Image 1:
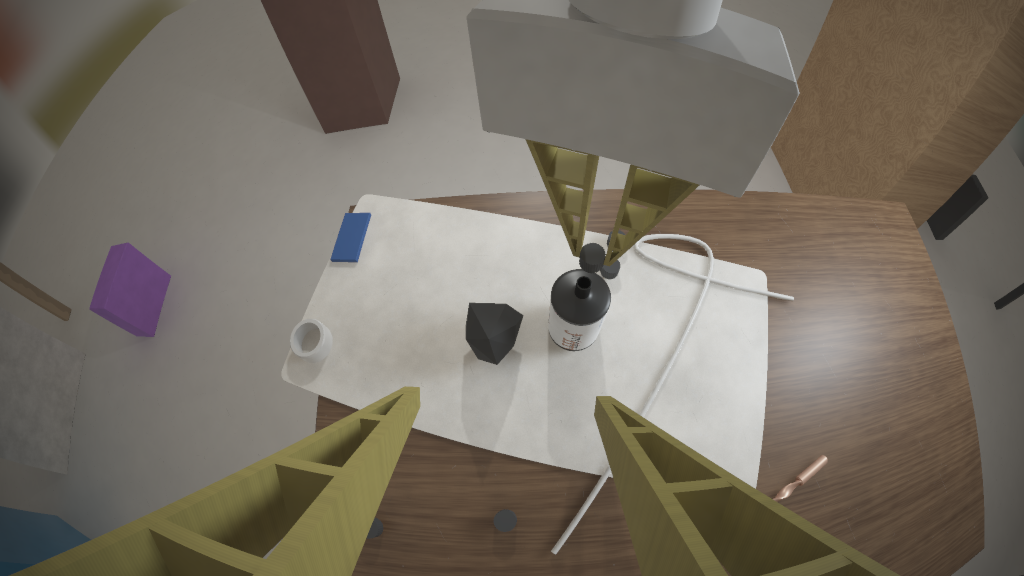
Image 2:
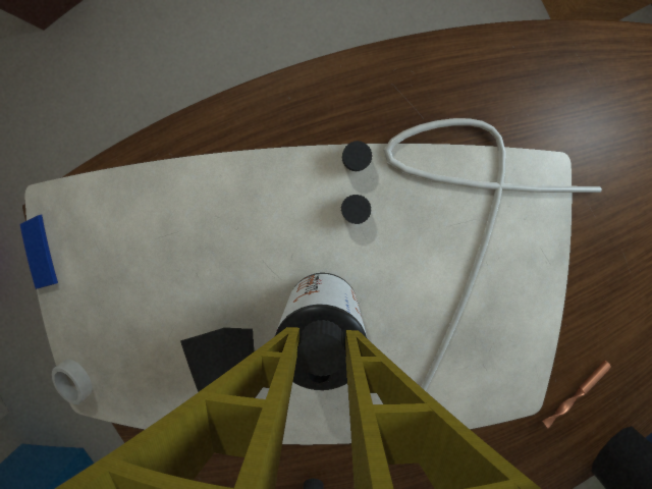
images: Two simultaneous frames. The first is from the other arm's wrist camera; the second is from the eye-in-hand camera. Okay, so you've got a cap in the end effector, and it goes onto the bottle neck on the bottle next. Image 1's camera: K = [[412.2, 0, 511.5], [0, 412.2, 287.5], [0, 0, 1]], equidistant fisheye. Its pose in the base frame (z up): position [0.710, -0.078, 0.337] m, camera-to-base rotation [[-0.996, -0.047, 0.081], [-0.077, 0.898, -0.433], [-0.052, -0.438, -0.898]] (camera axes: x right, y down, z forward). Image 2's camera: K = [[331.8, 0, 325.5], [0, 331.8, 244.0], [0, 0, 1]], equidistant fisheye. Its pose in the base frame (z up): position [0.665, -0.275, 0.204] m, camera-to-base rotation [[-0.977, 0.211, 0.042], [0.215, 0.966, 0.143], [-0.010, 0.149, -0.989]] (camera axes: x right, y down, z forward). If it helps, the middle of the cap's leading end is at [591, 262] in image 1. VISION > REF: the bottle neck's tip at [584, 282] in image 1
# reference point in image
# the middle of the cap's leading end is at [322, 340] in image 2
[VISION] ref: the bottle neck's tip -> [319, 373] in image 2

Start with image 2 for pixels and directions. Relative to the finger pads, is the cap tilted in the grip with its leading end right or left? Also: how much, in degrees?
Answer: right, 1°

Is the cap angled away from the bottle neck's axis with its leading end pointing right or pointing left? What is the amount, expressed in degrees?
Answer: right, 1°

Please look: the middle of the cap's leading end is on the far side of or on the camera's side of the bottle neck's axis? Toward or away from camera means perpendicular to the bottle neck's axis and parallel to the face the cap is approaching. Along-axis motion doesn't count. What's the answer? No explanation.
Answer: camera's side

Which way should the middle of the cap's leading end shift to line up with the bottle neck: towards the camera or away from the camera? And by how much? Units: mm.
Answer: away, 16.2 mm

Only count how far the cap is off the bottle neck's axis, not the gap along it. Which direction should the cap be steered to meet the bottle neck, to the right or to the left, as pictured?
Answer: It should be steered to the left.
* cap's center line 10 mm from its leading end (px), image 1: [592, 255]
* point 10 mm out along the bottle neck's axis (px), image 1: [585, 276]
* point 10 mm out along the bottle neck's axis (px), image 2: [318, 387]
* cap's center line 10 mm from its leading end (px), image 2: [321, 352]
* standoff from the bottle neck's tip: 1.7 mm
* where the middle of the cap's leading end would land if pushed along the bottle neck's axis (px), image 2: [322, 338]
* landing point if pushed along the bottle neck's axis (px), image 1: [591, 263]

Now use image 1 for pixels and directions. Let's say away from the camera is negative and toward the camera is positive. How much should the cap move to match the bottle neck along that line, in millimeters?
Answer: +16.1 mm
